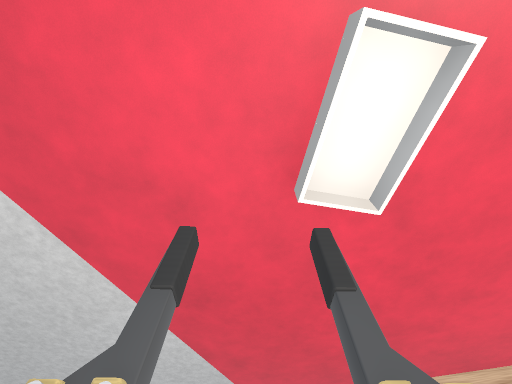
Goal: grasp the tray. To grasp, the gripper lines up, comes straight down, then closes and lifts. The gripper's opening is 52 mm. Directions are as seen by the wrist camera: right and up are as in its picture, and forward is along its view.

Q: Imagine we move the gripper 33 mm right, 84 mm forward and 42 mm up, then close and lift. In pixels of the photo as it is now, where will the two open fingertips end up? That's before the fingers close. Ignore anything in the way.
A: (263, 166) and (324, 167)

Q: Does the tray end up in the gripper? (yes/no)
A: yes

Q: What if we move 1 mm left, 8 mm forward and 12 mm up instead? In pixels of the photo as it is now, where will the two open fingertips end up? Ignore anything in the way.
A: (200, 207) and (304, 209)

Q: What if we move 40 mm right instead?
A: (285, 235) and (397, 237)

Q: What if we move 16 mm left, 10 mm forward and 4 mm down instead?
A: (171, 239) and (273, 240)

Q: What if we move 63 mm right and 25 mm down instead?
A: (333, 290) and (446, 292)
